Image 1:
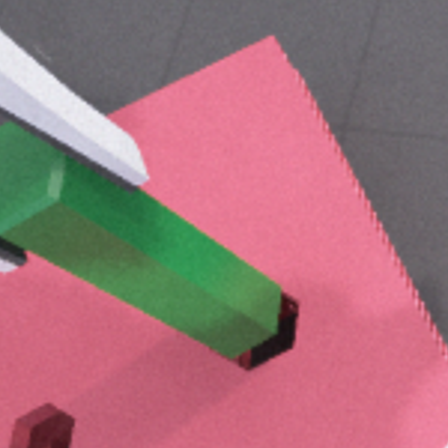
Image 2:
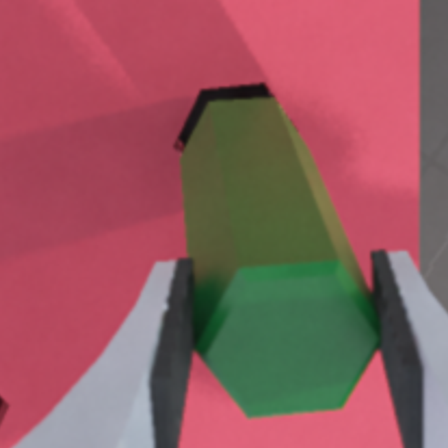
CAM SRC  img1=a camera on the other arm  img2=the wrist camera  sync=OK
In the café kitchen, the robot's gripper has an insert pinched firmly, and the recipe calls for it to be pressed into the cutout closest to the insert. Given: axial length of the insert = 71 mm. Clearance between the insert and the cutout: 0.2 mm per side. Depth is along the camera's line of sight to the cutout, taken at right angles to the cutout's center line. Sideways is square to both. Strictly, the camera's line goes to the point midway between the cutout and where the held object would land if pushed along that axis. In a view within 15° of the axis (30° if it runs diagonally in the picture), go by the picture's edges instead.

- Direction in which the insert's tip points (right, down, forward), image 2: [-0.17, -0.37, 0.91]

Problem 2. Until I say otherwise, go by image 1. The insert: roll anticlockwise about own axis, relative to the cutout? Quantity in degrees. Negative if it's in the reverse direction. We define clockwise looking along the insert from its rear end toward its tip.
-1

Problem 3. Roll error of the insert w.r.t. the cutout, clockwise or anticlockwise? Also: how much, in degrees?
1° clockwise
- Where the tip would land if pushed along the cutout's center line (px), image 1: (254, 324)
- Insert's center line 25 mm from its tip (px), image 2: (257, 203)
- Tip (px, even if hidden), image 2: (244, 152)
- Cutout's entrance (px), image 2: (236, 139)

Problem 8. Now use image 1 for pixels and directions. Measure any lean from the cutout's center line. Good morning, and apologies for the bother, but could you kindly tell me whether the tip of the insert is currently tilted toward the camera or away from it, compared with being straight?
Toward

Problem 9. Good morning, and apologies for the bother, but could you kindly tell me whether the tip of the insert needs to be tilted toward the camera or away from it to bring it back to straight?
Away
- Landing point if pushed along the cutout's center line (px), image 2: (237, 139)
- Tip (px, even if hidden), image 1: (241, 313)
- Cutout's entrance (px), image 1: (254, 324)

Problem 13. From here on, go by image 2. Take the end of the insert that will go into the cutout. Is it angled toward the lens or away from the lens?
Away from the lens

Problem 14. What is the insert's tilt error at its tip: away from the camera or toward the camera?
The tip is off by 4° away from the camera.

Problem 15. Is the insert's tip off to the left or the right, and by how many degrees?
The right, 5°

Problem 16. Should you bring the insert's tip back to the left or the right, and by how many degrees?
The left, 5°
